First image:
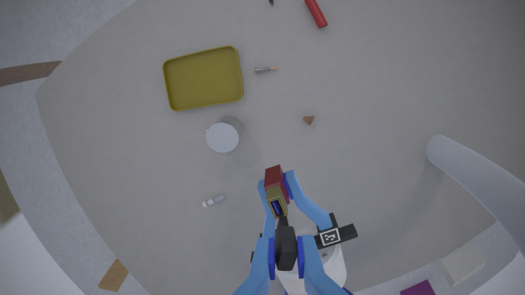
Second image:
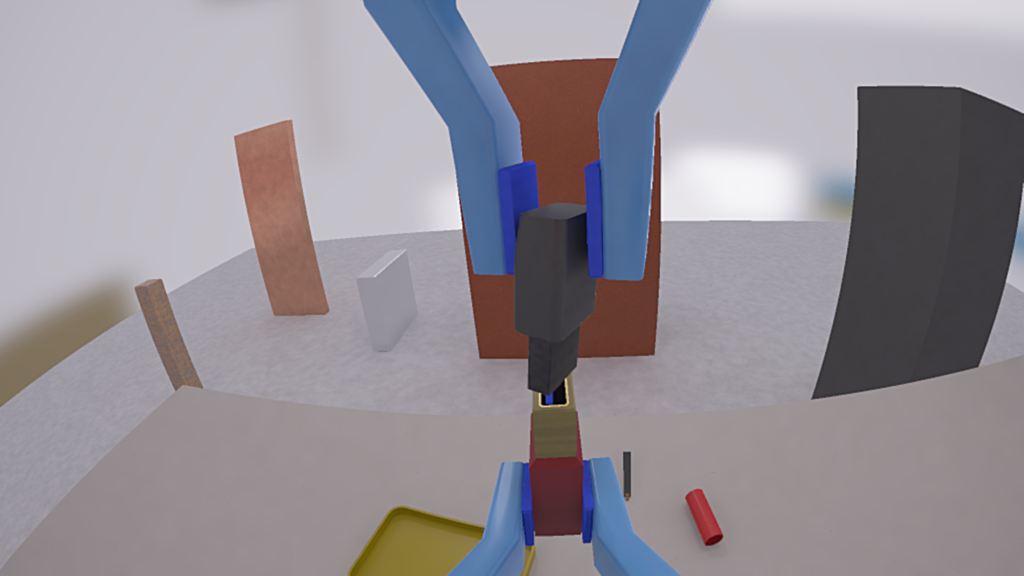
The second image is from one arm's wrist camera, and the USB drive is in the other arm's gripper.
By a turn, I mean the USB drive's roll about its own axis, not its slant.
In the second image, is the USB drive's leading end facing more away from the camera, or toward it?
away

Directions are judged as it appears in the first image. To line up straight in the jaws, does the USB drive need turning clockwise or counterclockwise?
counterclockwise
